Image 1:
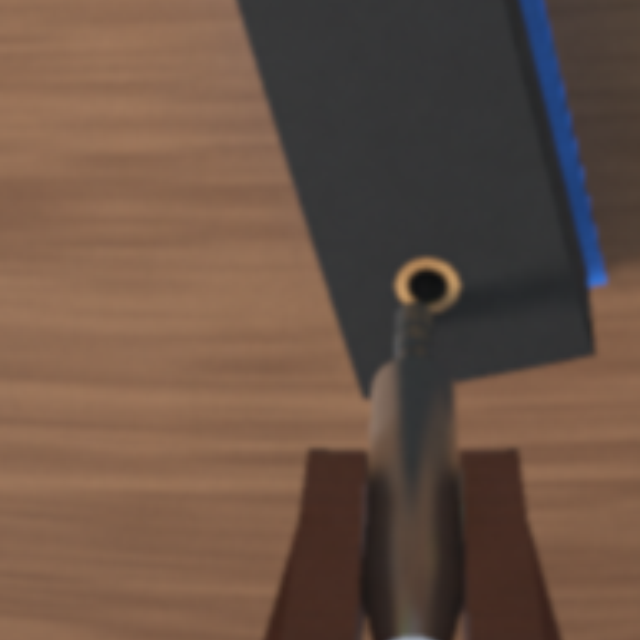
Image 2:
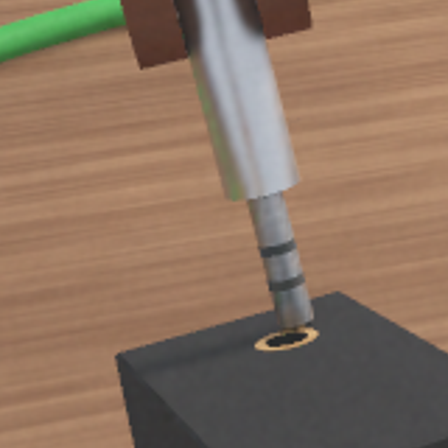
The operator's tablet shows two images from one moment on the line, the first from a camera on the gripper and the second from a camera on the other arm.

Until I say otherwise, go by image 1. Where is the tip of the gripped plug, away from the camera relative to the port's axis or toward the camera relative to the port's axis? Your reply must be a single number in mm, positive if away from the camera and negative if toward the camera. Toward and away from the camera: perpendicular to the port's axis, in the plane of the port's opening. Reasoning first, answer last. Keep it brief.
Image 1: tip at (414,314), port at (427,285)
Image 2: tip at (297,325), port at (286,339)
Let g be the gap along the axis, d the offset away from image 1's camera, and s the offset to the right in image 1
s ≈ -1.0 mm
In image 1 it looks 2.9 mm out along the axis: 0.49 g + 0.87 d + 0.01 s = 2.9
In image 2 it looks 1.1 mm out along the axis: 0.96 g + 0.28 d + 0.02 s = 1.1
Solving: g = 0.2 mm, d = 3.2 mm
Answer: 3.2
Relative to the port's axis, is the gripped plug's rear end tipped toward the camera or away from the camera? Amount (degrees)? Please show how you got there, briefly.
Tip at (414,314)
30 mm back along its center line: (413,497)
If it were straight, that would be at (392,502)
The difference has a component of 7.1 px toward the camera
At about 9.78 px/mm, that's 7.1 / 9.78 = 0.7 mm
Its rear end leans asin(0.7 / 30) = 1° that way, so its tip points away from the camera
Answer: toward, 1°
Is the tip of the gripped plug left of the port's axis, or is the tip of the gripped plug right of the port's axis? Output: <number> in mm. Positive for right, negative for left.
-1.0
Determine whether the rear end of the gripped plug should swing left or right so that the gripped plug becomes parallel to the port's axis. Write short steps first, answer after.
Tip at (414,314)
30 mm back along its center line: (413,497)
If it were straight, that would be at (392,502)
The difference has a component of 20.6 px right
At about 12.77 px/mm, that's 20.6 / 12.77 = 1.6 mm
Its rear end leans asin(1.6 / 30) = 3° that way, so its tip points left
Answer: left
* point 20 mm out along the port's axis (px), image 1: (415,401)
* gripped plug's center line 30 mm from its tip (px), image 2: (221,24)
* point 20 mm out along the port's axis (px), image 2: (247,134)
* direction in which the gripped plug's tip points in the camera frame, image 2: [0.21, 0.96, 0.20]
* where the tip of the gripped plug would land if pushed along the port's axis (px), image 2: (297,328)
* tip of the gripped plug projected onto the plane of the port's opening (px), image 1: (414,312)
